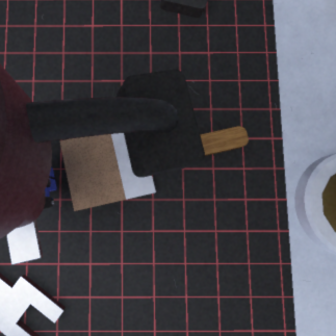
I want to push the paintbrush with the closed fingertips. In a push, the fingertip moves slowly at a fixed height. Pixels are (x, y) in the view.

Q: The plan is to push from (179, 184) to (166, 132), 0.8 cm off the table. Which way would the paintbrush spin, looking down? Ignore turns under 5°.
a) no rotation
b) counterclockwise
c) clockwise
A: b
